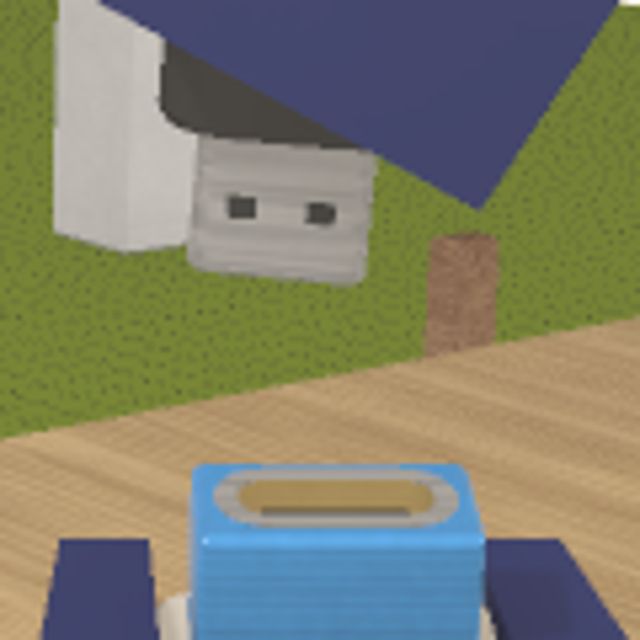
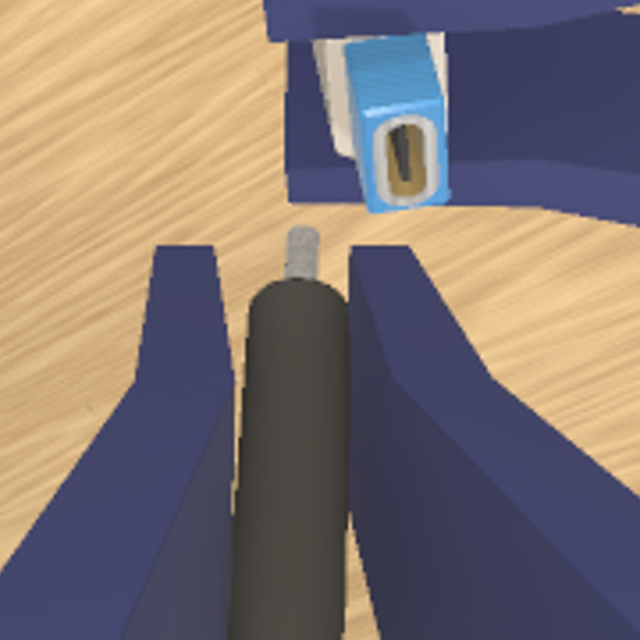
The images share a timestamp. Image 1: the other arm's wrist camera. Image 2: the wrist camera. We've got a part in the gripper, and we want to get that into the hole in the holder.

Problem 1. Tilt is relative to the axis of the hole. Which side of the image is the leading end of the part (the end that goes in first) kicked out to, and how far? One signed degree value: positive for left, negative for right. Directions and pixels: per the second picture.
-9.7°

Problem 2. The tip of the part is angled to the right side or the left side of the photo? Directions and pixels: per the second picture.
It is angled to the right side.

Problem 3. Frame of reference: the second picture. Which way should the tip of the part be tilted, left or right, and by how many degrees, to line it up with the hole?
Left, 9.7 degrees

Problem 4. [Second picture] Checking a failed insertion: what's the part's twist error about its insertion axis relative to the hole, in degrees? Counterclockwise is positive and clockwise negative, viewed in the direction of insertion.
-6.3°

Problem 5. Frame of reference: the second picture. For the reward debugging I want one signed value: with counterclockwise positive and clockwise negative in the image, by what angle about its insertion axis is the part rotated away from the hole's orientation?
-6.3°

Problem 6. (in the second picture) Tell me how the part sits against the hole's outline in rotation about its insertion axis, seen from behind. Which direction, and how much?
Clockwise, 6.3 degrees

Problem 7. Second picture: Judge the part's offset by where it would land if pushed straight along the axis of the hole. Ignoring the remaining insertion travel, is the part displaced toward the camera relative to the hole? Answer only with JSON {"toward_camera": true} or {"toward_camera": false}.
{"toward_camera": false}

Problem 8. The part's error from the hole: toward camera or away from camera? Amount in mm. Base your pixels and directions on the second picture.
Away from camera, 1.4 mm.

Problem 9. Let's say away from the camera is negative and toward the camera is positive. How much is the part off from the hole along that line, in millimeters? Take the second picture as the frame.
-1.4 mm

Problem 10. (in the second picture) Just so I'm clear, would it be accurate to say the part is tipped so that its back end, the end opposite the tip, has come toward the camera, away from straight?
Yes

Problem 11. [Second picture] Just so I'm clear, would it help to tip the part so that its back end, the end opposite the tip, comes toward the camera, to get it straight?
No

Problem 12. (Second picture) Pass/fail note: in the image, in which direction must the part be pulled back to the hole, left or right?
Right

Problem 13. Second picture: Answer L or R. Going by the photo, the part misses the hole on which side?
L
